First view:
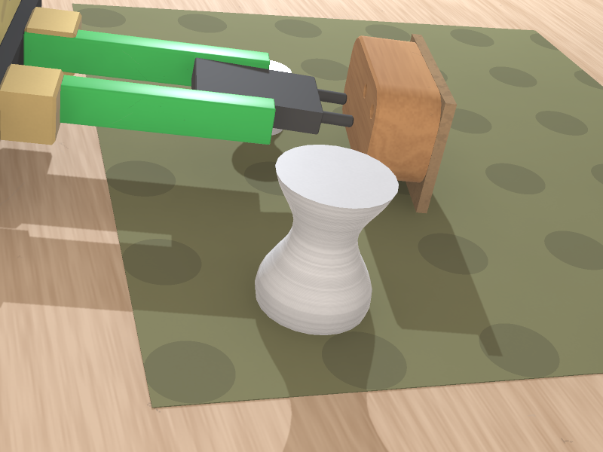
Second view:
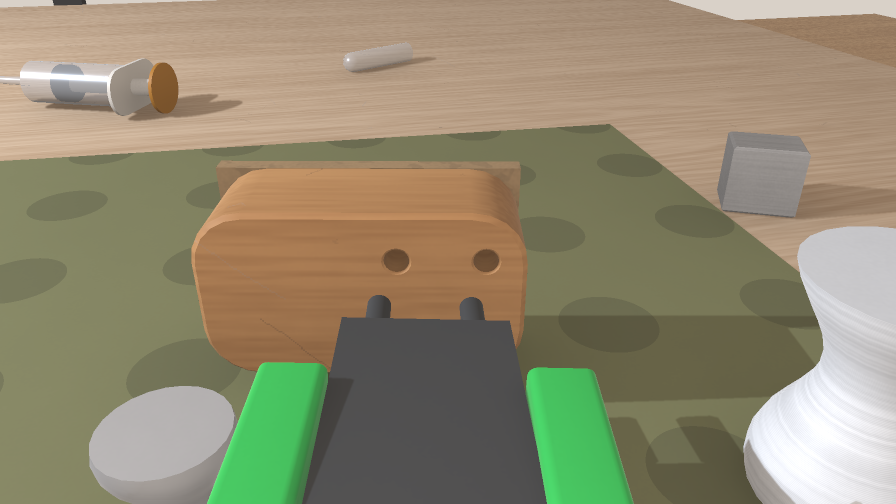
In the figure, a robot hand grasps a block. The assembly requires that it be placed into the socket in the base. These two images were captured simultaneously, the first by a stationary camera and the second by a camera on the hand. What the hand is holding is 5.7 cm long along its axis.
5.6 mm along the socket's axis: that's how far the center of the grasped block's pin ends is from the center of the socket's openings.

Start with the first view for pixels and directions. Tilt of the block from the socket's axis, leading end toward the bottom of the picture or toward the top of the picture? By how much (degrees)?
2° down
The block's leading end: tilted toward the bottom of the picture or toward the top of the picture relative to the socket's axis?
Down
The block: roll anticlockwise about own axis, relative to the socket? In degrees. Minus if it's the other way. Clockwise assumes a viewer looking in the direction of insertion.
-2
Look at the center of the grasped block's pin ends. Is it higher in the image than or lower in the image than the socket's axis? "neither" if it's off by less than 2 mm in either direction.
Lower
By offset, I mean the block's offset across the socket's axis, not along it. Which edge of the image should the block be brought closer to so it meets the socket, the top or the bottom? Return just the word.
top
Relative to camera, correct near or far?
Near
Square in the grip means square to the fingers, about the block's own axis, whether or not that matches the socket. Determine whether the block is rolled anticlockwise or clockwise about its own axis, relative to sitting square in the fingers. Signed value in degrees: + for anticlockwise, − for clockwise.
-1
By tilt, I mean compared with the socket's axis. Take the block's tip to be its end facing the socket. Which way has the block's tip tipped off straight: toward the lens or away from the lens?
Away from the lens, by 3°.
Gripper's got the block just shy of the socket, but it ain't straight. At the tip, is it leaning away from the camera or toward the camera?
Away
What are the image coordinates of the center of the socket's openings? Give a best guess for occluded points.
(368, 100)
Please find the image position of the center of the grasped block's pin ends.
(349, 110)
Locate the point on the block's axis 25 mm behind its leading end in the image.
(282, 99)
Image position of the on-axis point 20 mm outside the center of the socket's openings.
(313, 94)
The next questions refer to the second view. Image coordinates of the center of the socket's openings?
(441, 261)
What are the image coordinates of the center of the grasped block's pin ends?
(425, 304)
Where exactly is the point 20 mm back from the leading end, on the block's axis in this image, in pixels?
(425, 366)
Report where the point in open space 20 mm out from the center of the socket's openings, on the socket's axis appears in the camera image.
(440, 321)
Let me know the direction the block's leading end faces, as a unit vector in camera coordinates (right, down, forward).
[-0.03, -0.42, 0.91]
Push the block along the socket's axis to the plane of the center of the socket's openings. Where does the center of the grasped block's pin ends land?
(426, 288)
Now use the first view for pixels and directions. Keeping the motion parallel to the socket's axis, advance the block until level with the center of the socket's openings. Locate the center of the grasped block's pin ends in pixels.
(364, 111)
